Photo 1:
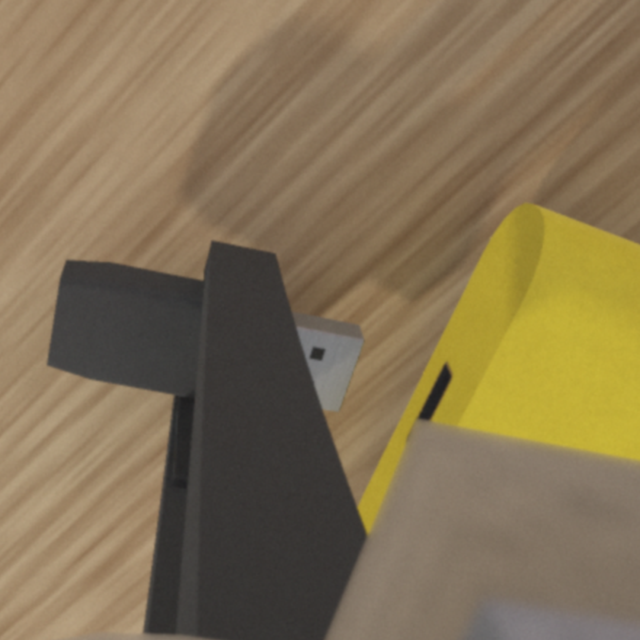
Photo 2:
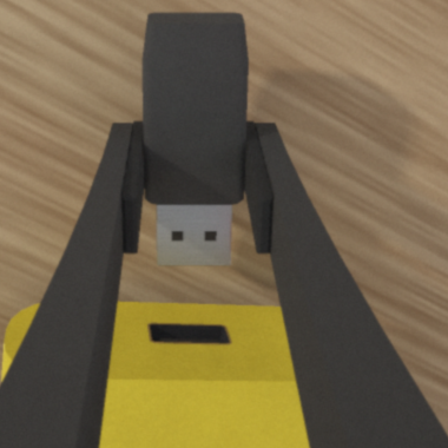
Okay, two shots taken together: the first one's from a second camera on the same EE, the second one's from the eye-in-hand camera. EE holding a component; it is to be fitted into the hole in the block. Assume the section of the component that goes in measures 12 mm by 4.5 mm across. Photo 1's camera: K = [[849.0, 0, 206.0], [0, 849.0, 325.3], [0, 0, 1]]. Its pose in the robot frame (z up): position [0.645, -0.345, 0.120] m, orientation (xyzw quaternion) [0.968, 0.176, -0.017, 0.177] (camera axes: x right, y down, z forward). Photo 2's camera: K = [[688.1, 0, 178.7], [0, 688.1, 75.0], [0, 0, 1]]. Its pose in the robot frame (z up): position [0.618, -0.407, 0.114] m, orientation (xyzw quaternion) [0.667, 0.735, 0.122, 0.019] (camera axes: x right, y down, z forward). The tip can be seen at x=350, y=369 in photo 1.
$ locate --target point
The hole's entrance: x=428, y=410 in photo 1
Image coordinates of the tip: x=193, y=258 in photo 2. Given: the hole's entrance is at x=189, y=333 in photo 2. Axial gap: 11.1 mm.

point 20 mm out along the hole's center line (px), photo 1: x=289, y=358
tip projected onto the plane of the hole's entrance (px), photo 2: x=185, y=319

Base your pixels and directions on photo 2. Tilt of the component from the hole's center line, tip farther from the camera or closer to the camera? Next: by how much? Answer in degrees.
9° farther

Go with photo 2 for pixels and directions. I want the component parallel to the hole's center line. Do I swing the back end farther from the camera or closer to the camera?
farther
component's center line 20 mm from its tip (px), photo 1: x=208, y=342

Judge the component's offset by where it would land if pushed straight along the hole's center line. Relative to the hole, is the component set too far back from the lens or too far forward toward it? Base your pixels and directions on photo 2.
Too far back from the lens, 4.1 mm.

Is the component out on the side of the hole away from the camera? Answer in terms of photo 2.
Yes
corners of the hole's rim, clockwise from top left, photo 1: x=445, y=362, x=452, y=377, x=411, y=458, x=406, y=440

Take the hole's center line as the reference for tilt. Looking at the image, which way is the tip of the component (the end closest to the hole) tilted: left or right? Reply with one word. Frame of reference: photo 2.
right

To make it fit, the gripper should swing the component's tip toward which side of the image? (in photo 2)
Left
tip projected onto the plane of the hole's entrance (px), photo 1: x=424, y=396
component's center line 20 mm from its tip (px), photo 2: x=194, y=148
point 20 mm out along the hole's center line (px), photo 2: x=203, y=218

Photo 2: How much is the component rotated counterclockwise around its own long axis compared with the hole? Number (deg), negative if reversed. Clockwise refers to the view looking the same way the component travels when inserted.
-7

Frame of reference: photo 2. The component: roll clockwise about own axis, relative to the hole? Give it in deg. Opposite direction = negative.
7

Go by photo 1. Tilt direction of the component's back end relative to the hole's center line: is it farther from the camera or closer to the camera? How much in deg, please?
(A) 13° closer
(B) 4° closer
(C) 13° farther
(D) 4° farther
B

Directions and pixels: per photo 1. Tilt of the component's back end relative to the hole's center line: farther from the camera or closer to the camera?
closer

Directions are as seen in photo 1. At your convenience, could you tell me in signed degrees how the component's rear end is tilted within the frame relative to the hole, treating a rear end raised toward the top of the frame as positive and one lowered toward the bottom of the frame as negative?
-9°

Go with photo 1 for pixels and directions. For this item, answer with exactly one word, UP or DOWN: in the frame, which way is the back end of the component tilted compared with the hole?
DOWN
